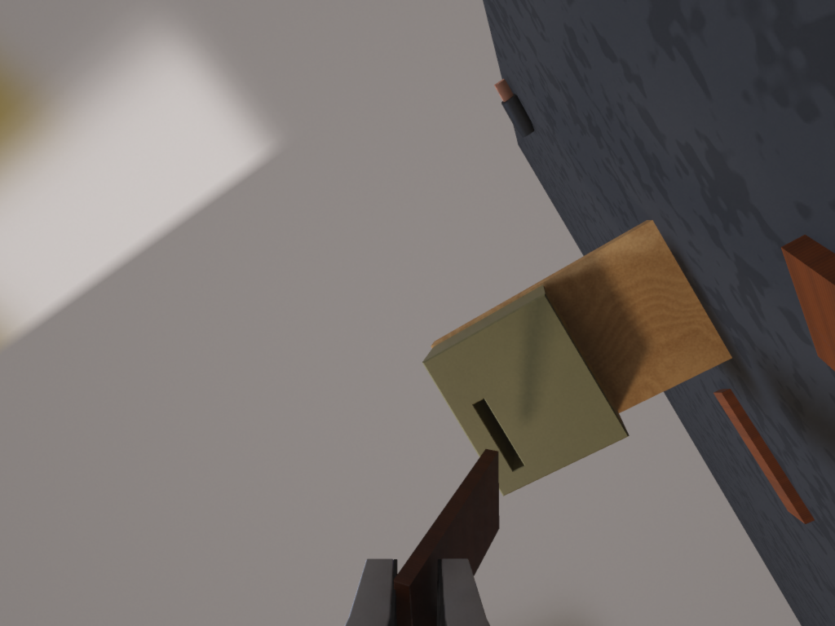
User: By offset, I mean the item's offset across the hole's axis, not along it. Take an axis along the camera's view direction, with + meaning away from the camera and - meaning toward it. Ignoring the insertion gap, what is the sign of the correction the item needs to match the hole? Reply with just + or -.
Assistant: -
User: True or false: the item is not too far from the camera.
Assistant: False
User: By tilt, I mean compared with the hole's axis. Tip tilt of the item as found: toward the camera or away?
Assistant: As found, the tip is tilted 9.6° toward the camera.
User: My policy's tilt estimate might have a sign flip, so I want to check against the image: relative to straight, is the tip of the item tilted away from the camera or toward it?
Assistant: The tip is tilted toward the camera.
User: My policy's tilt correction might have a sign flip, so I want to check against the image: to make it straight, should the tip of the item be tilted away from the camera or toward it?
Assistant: The tip should be tilted away from the camera.
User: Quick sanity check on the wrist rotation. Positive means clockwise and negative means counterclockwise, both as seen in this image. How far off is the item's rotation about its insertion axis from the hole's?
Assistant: 31.2°
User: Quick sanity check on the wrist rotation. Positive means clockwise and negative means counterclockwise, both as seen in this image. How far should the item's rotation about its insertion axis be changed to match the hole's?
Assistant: -31.2°
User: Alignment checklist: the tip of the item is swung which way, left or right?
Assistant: right
